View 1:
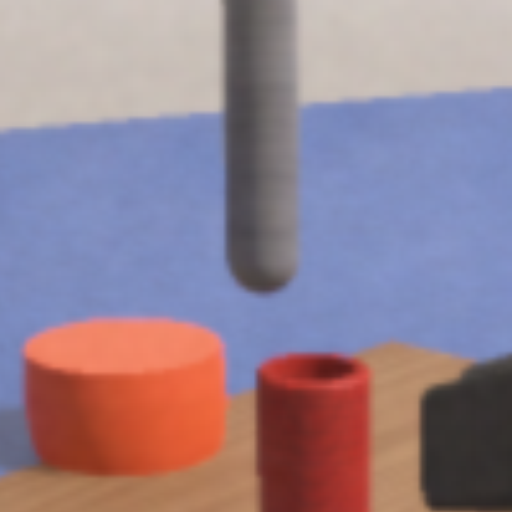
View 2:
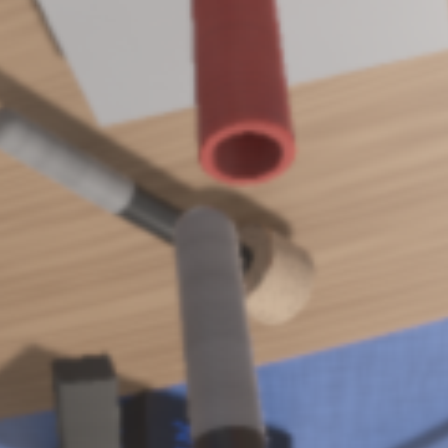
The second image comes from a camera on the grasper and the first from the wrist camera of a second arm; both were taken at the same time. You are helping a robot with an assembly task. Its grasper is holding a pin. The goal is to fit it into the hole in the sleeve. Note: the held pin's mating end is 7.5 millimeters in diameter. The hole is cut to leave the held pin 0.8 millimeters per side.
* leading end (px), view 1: (263, 293)
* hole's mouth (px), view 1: (313, 368)
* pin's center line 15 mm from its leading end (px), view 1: (262, 140)
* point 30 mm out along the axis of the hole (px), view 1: (311, 72)
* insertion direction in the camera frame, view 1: [-0.02, 0.91, 0.41]
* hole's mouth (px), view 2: (247, 156)
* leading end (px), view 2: (202, 215)
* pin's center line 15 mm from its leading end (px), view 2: (213, 316)
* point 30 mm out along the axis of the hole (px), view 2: (267, 363)
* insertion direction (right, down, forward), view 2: [-0.12, -0.64, 0.76]
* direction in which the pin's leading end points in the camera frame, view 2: [-0.16, -0.60, 0.78]
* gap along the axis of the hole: 9 mm
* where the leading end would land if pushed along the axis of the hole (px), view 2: (199, 159)
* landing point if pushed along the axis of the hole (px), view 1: (264, 377)
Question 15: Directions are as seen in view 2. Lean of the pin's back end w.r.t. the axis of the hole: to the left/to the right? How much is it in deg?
2 deg right
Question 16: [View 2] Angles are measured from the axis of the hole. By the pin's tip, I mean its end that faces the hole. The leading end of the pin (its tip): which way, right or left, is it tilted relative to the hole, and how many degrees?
Left, 2°
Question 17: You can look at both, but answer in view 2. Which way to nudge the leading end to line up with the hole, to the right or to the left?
right
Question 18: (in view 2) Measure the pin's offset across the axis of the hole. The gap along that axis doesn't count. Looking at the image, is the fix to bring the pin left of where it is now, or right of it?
The fix is to bring it right.
